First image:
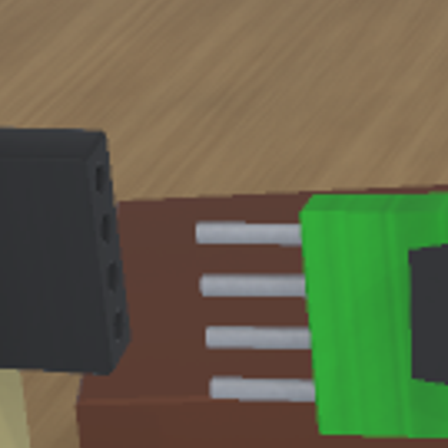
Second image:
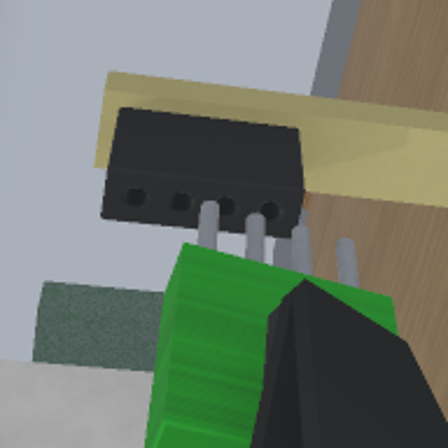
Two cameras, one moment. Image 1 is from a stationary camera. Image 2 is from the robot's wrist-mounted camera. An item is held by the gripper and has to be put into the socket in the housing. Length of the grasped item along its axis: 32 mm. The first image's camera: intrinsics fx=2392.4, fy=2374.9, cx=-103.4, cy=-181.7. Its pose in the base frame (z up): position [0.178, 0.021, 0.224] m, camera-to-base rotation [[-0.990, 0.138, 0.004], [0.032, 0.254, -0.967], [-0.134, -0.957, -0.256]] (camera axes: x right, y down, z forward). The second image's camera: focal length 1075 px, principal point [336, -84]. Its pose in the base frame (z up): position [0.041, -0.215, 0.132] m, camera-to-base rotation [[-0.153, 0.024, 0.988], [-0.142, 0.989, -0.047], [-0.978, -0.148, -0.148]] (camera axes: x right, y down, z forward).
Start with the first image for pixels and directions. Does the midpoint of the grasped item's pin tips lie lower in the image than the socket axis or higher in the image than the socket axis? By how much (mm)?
5.0 mm lower
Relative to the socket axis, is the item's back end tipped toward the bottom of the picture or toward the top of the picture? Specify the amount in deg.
2 deg up
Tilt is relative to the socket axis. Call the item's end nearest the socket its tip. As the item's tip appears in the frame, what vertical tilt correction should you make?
Tip tilted up
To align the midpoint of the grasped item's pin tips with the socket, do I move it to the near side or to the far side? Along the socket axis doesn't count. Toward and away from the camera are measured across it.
near side
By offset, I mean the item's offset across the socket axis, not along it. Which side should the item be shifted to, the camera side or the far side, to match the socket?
The camera side, 7.0 mm.
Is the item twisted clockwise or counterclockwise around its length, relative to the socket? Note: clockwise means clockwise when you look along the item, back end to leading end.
clockwise
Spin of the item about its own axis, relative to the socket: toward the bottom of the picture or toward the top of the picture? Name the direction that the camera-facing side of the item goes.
up
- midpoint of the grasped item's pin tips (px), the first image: [206, 310]
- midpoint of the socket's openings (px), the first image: [109, 252]
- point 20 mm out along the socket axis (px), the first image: [320, 262]
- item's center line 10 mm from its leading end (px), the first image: [310, 312]
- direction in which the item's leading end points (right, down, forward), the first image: [-0.93, 0.06, 0.37]
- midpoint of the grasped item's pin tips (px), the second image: [278, 226]
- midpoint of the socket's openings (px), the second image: [203, 205]
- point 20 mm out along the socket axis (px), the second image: [197, 333]
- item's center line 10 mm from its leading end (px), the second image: [279, 289]
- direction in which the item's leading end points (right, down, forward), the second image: [-0.06, -0.34, 0.94]
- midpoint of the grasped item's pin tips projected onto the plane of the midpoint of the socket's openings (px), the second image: [275, 184]
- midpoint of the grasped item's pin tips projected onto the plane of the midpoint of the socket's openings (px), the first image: [129, 306]
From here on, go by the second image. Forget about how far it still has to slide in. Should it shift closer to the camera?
No
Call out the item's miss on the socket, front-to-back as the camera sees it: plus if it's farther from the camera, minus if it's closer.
-2.6 mm
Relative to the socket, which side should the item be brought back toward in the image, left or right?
Left
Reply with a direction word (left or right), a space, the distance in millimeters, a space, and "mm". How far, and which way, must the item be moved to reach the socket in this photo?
left 8.2 mm
